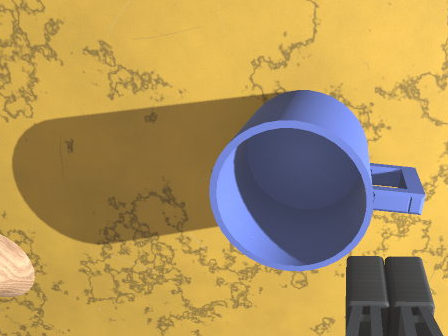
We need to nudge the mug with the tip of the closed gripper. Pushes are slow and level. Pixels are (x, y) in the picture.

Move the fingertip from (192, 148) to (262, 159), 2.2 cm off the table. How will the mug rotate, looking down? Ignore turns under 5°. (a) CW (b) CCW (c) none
c
